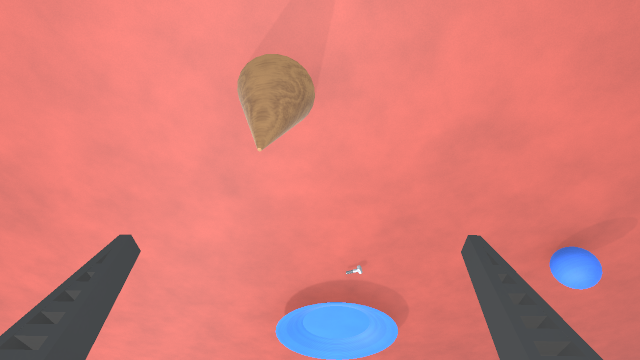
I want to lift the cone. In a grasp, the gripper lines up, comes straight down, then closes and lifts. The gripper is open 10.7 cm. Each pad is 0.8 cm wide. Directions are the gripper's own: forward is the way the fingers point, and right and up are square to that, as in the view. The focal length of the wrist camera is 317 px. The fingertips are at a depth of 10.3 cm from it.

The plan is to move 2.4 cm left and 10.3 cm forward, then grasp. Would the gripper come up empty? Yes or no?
Yes
